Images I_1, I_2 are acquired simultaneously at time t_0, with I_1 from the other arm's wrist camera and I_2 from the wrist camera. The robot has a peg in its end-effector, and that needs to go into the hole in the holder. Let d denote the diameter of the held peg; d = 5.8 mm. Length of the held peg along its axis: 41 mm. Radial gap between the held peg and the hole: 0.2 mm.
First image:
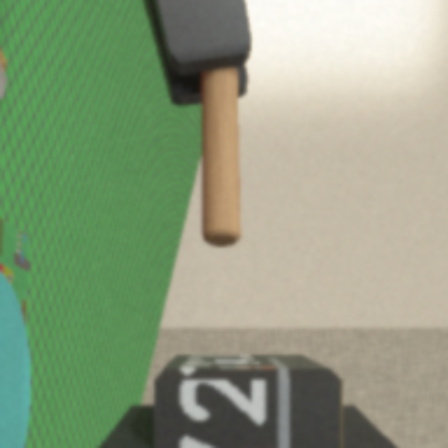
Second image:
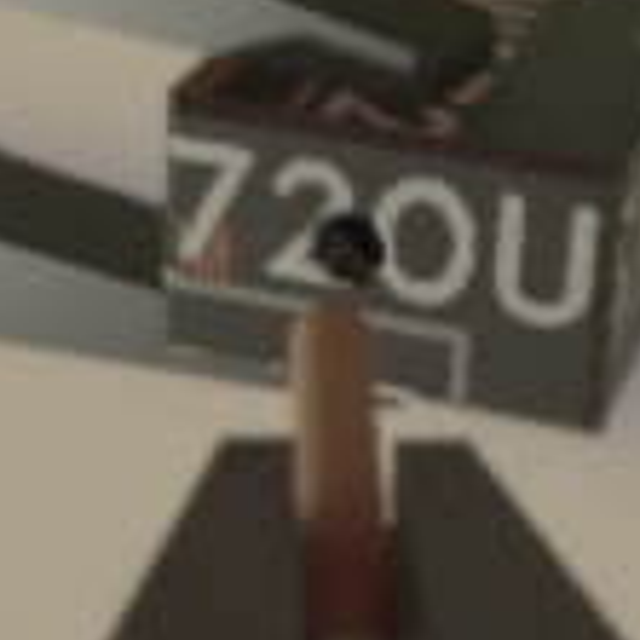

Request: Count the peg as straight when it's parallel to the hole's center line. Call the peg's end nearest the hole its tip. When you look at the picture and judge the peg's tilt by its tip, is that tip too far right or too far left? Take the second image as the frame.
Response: The tip is too far left.

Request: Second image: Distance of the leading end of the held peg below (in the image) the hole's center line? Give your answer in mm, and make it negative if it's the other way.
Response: -2

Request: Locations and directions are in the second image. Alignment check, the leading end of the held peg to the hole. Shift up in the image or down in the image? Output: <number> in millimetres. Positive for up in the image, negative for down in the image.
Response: -2

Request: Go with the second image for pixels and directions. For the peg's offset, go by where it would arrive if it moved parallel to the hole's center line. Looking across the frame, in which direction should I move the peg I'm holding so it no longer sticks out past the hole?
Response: To the left.

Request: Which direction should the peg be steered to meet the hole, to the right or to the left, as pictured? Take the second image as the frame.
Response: It should be steered to the left.
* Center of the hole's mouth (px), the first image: (234, 361)
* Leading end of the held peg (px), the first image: (221, 240)
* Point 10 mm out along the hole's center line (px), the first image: (234, 291)
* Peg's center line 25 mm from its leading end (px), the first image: (219, 97)
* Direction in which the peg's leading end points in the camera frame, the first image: [0.01, 0.93, -0.37]
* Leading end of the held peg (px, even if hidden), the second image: (331, 334)
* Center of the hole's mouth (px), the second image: (348, 249)
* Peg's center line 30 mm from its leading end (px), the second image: (342, 563)
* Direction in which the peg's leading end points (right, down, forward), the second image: [0.02, -0.41, 0.91]
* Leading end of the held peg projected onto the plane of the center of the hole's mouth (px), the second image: (403, 238)
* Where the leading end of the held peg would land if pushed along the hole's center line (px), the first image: (221, 359)
